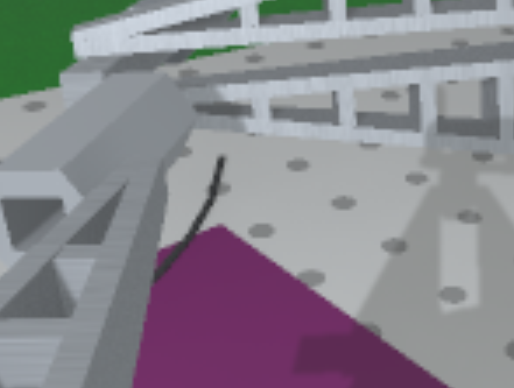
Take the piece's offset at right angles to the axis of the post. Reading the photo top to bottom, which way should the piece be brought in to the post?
Toward the top
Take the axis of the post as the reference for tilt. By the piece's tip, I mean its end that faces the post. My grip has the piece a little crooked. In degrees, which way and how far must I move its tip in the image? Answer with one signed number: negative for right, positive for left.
3°
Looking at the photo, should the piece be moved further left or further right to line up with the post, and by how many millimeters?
Further left, 10.0 mm
